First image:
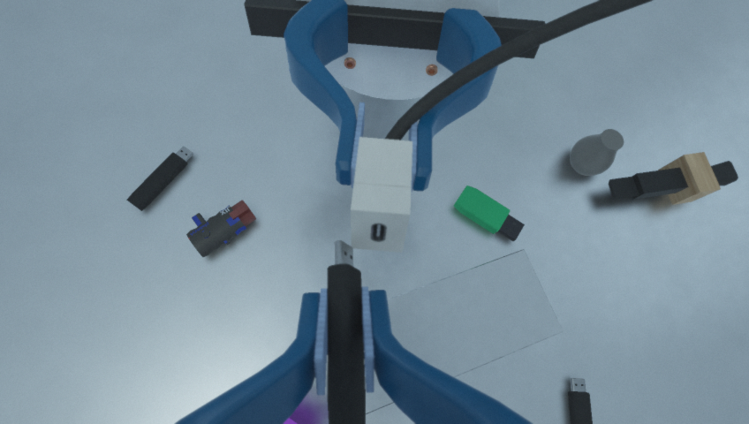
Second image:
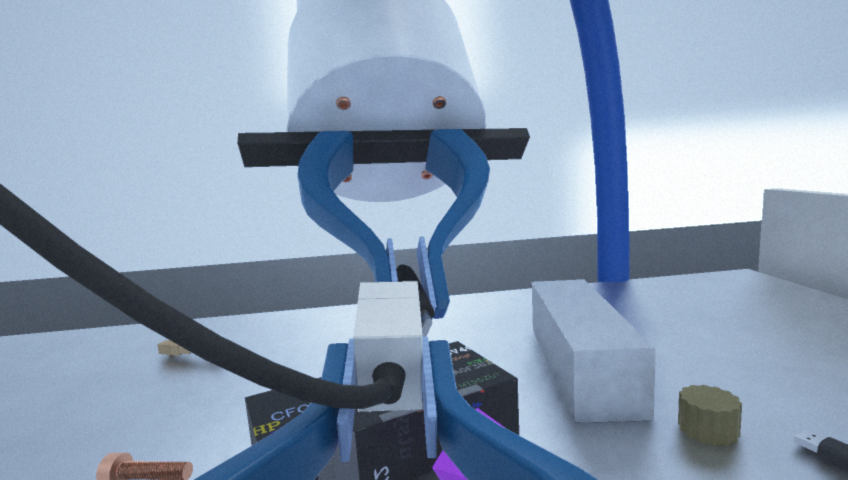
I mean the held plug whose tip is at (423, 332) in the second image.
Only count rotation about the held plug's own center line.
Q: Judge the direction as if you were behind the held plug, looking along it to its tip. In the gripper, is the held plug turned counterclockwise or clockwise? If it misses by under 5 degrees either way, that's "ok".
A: counterclockwise
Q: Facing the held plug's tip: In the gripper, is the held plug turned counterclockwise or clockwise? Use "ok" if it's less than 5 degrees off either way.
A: clockwise
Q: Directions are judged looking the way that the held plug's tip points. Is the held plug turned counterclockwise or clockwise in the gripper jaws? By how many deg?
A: counterclockwise, 24.8 degrees
